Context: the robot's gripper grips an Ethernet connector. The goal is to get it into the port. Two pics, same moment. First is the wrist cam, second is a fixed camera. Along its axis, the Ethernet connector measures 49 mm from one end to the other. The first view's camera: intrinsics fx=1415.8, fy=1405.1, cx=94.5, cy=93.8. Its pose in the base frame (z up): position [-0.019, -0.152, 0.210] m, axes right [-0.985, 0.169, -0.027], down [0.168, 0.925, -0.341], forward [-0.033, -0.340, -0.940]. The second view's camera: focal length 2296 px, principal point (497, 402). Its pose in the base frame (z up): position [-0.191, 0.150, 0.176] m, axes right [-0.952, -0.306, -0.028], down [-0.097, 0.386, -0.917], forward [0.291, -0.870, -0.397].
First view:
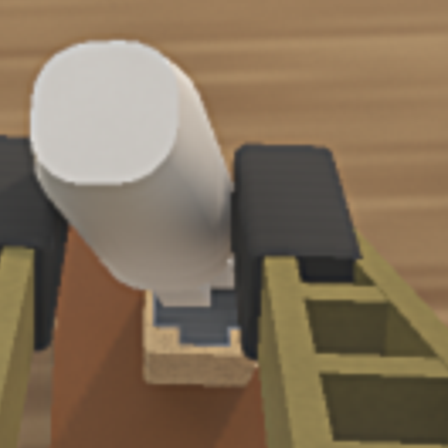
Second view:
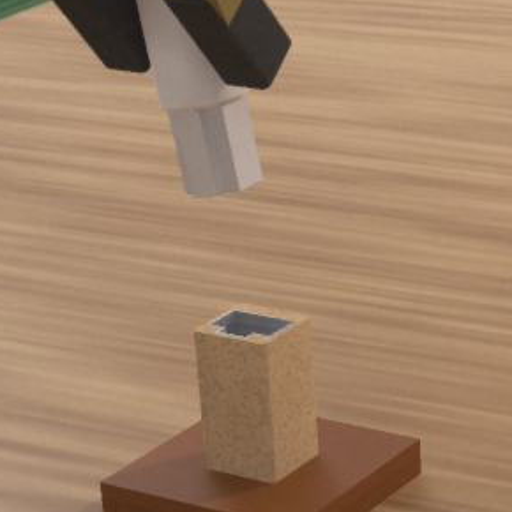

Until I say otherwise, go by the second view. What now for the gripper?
Swing the Ethernet connector's rear end 8° right and 6° closer to the camera, pivoting on its tip. Shift the Ethernet connector 2.8 mm right and 1.1 mm closer to the camera. Then guide it straight in.
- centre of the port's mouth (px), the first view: (205, 296)
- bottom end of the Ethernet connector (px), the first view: (188, 258)
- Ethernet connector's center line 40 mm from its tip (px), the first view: (123, 145)
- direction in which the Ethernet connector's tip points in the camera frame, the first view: [0.20, 0.35, 0.92]
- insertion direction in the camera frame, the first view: [0.03, 0.34, 0.94]
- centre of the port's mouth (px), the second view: (252, 323)
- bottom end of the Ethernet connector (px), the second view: (224, 187)
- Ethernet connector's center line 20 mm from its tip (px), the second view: (199, 71)
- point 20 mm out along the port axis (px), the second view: (243, 213)
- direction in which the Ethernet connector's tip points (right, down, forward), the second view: [0.17, 0.94, 0.31]
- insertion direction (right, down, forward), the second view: [0.03, 0.92, 0.40]
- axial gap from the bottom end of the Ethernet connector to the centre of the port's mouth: 24.3 mm
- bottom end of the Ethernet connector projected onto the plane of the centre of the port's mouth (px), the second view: (235, 322)
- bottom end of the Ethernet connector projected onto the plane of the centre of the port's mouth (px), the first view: (181, 302)

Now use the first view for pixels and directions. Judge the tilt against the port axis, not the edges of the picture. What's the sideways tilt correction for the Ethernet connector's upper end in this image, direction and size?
Right, 10°

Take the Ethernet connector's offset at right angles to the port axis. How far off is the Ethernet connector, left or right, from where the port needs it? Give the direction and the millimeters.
3.0 mm left
